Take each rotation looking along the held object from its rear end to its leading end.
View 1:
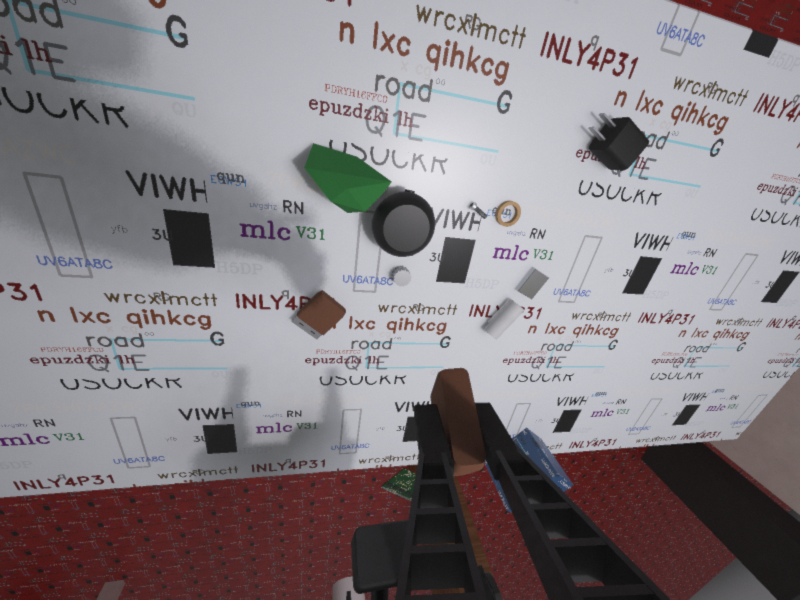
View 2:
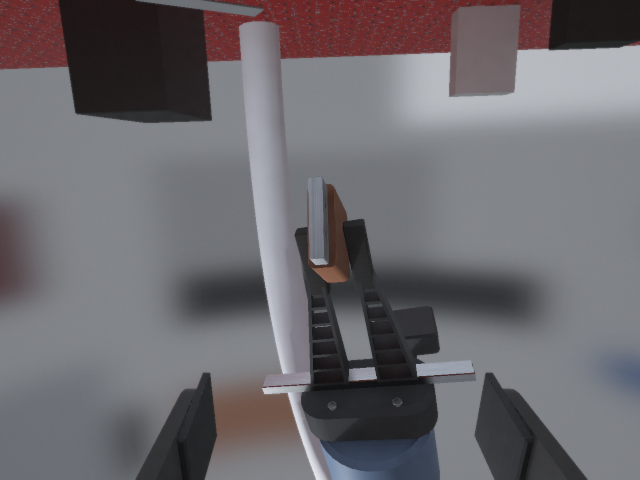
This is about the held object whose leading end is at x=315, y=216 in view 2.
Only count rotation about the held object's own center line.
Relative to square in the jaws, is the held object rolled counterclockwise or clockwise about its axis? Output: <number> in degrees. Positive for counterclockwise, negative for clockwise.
3
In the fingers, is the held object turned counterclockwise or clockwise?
counterclockwise
